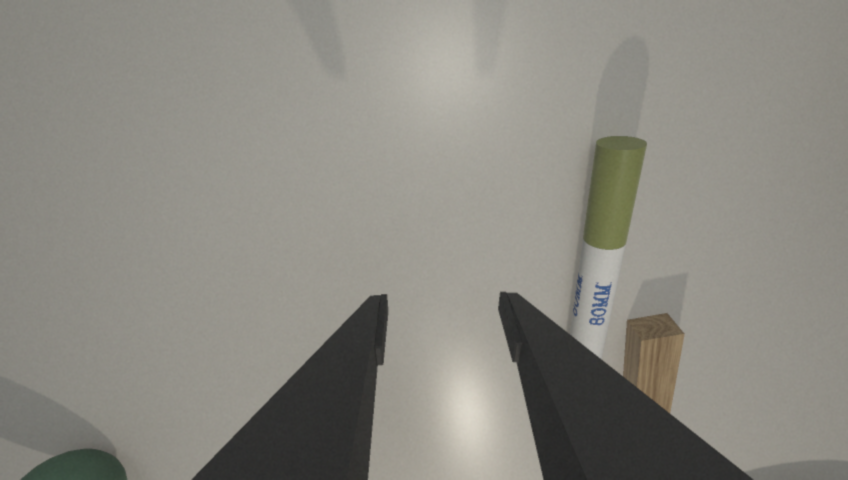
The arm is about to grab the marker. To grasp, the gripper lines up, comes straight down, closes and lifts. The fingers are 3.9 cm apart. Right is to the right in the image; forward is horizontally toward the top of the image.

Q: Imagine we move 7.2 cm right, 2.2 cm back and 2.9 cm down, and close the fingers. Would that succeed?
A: Yes.

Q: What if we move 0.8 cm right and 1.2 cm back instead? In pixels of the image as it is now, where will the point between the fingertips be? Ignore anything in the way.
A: [464, 326]

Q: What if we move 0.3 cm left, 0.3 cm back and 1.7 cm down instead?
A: [431, 277]
